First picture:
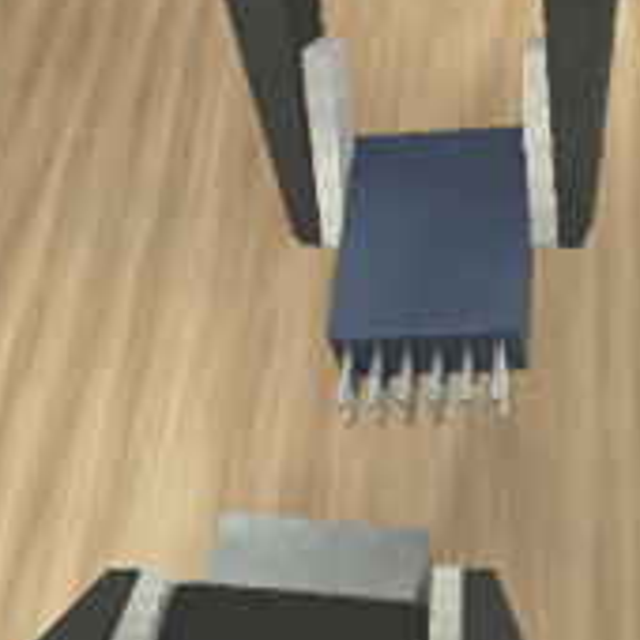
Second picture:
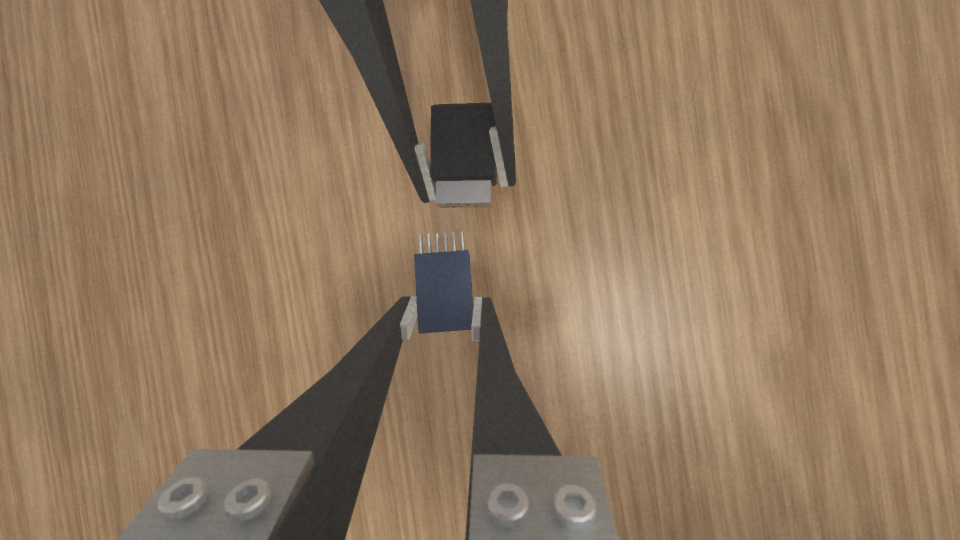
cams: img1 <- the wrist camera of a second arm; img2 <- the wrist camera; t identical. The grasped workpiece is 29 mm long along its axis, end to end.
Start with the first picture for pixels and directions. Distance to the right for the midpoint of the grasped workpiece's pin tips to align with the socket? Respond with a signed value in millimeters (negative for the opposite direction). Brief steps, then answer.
Tip at [421, 413], socket at [331, 544]
Gap along the axis ≈ 9.9 mm
Pushed straight in, it lands at [399, 512]
Its miss has a component of 58.6 px to the right
Scale that way ≈ 12.53 px/mm
Offset = 58.6 / 12.53 = 4.7 mm
So: -4.7
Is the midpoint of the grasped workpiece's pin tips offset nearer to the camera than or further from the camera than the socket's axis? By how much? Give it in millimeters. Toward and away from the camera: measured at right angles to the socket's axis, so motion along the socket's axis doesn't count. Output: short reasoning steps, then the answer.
The first picture: tip at [421, 413], socket at [331, 544]
The second picture: tip at [441, 234], socket at [464, 205]
Let g be the gap along the axis, d the offset away from the first picture's camera, and s the offset to the right in the first picture
s ≈ 4.7 mm
In the first picture it looks 12.2 mm out along the axis: 0.85 g - 0.52 d + 0.01 s = 12.2
In the second picture it looks 8.8 mm out along the axis: 0.98 g + 0.19 d + 0.08 s = 8.8
Solving: g = 10.0 mm, d = -7.1 mm
So: 7.1 mm nearer
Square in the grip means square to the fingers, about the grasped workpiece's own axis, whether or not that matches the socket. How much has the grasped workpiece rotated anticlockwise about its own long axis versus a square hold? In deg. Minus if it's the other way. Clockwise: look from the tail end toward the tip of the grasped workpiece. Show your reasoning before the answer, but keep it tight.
Across its tip, its midline runs from [346, 416] to [498, 410]
Square in the fingers, that would run from [346, 416] to [498, 409]
So it's rolled about 0°
So: 0
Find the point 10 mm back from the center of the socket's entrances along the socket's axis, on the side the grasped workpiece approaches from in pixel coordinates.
[356, 447]
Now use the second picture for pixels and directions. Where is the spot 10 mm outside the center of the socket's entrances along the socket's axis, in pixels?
[464, 236]
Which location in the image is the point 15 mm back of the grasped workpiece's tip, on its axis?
[444, 283]
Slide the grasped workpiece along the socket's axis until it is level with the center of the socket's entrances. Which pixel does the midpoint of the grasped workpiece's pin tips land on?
[441, 201]
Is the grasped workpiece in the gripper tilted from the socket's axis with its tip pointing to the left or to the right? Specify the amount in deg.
4° left
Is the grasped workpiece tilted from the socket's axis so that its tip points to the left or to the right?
Left
